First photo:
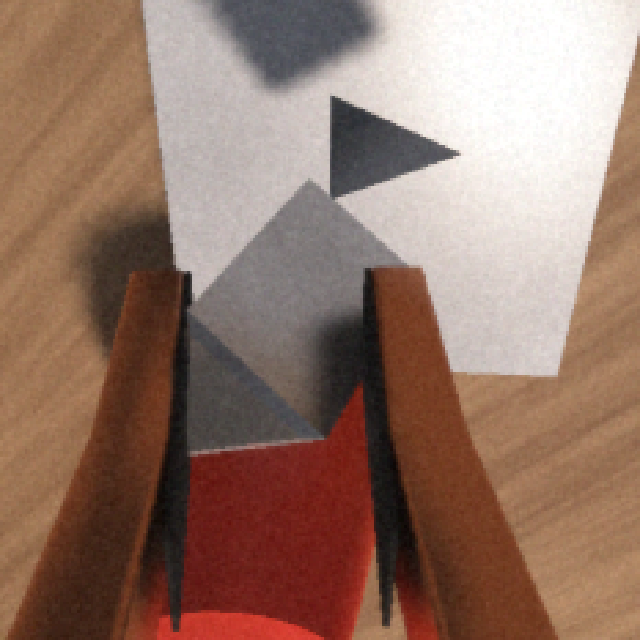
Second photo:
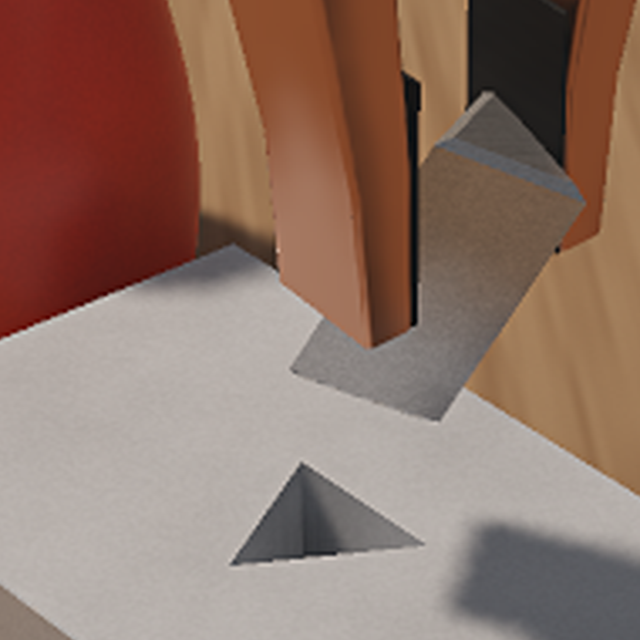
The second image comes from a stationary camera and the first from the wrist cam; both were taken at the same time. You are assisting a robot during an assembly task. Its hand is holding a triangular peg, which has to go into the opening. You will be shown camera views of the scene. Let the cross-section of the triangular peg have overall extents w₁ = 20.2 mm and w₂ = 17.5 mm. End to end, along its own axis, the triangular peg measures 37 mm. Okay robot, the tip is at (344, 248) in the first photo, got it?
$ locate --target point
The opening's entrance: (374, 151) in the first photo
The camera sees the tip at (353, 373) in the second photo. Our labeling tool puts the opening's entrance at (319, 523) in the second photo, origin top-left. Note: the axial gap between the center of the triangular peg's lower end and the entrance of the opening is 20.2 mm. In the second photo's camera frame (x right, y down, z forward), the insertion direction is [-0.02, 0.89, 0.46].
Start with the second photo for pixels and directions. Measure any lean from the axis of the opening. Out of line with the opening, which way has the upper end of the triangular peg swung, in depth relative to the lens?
Toward the lens
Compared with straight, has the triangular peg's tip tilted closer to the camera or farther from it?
Farther from the camera.
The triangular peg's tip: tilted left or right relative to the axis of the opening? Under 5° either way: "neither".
Left
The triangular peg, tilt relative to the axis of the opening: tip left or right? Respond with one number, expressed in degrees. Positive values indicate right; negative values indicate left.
-29
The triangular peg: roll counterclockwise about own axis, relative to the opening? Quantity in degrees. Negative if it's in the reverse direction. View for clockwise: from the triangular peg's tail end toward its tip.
-1
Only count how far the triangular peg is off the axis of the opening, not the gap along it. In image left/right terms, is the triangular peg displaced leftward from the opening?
No
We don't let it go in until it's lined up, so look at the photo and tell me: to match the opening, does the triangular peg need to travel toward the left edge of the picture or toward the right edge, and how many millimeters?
Toward the left edge, 4.2 mm
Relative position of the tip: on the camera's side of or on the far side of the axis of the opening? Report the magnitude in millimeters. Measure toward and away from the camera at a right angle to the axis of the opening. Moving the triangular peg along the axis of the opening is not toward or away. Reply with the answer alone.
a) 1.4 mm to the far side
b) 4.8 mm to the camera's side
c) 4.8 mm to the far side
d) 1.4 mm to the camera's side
a
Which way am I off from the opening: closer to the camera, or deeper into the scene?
Deeper into the scene.
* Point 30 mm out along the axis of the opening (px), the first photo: (374, 316)
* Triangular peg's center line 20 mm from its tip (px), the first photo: (286, 326)
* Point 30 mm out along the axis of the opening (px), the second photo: (317, 308)
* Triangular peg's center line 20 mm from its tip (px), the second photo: (436, 247)
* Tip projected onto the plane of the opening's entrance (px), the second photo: (354, 516)
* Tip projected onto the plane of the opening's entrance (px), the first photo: (347, 143)
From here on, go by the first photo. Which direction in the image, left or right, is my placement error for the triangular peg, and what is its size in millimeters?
Left, 4.1 mm
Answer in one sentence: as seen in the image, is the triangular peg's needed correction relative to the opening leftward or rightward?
Its needed correction is rightward.
